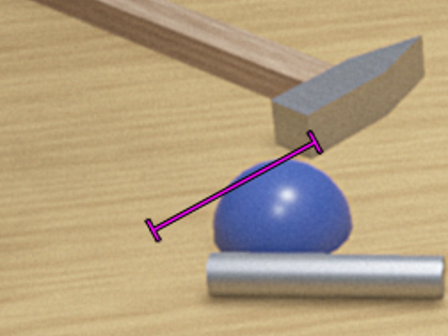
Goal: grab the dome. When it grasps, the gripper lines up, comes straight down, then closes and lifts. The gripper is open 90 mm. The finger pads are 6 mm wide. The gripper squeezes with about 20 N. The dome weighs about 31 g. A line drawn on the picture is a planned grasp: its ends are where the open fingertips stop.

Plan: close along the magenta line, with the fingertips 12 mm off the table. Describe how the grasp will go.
A finger catches its edge, and pushes it aside.
